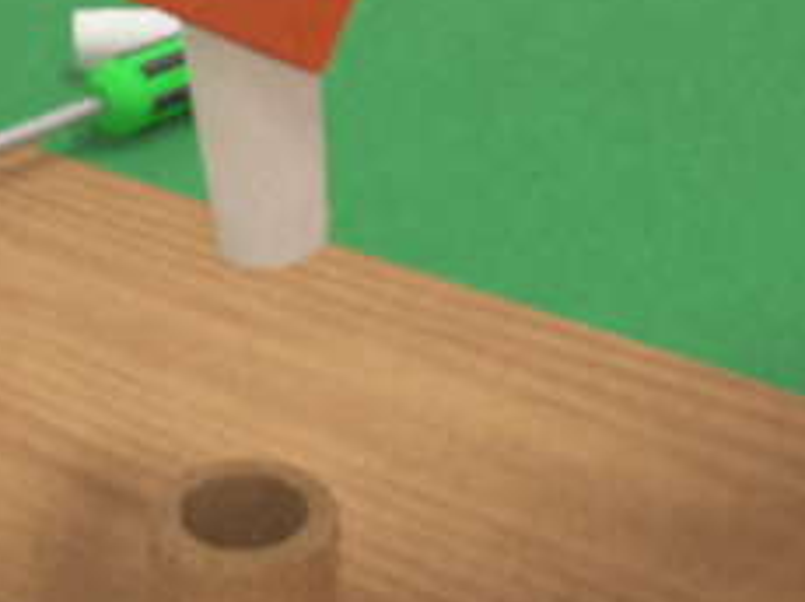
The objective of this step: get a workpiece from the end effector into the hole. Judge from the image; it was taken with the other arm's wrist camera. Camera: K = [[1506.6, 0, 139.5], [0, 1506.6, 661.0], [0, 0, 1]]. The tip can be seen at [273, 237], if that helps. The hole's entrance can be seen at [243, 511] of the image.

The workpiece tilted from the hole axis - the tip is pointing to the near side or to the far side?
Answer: far side

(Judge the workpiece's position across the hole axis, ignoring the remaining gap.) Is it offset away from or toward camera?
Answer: Away

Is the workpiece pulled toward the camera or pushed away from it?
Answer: pushed

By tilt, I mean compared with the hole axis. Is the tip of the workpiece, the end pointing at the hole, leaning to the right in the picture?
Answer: Yes

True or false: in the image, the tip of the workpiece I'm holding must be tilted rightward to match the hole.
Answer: False

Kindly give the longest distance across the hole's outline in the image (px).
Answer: 132

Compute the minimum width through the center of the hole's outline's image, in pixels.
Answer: 77

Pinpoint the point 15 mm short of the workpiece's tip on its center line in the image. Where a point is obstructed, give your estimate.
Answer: [260, 127]

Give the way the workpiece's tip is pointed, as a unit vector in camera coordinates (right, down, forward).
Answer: [0.17, 0.67, 0.72]

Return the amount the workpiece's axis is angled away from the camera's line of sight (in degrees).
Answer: 58

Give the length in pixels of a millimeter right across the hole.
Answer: 8.6

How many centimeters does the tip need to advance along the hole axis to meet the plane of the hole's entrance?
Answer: 1.7 cm

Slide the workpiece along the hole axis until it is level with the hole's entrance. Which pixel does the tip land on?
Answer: [273, 357]

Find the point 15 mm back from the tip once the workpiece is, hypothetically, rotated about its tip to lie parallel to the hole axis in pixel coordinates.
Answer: [273, 120]
